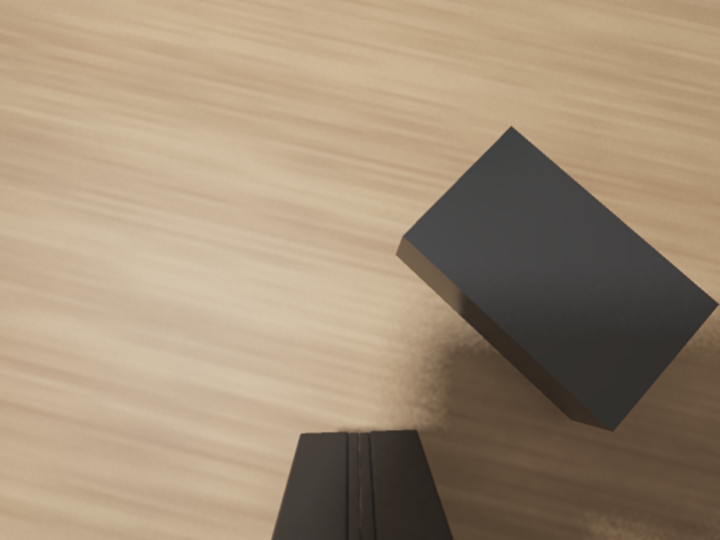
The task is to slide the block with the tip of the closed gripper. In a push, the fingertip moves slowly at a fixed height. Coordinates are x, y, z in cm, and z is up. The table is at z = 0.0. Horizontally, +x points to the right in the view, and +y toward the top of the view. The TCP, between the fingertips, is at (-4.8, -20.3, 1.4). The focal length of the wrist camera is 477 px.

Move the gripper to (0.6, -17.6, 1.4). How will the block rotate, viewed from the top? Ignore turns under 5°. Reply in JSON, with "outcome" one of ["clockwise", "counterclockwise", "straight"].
{"outcome": "counterclockwise"}
